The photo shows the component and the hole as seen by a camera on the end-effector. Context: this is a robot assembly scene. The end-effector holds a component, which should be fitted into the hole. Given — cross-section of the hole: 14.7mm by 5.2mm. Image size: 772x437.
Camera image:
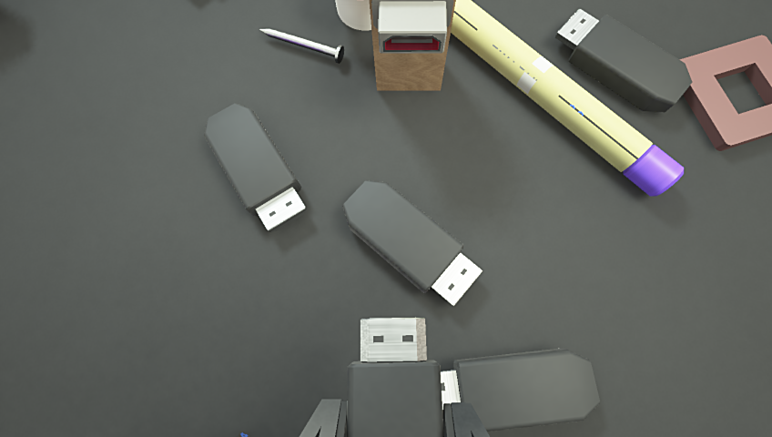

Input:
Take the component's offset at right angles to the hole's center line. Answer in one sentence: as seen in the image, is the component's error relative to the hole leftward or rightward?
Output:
Its error is leftward.

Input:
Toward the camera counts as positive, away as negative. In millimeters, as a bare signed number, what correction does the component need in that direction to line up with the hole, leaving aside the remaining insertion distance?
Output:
-2.6

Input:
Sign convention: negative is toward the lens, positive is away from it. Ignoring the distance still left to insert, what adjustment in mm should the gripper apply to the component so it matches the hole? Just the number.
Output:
2.6

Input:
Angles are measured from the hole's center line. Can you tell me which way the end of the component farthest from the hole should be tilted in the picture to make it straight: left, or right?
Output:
Left

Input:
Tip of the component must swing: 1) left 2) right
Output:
2
